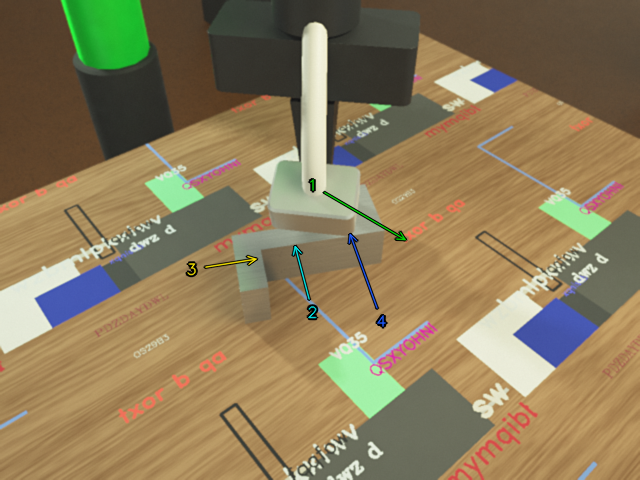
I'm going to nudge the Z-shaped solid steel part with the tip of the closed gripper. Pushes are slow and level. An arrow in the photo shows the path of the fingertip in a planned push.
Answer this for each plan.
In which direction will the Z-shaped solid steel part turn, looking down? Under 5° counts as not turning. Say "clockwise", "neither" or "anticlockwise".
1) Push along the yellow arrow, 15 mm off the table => neither
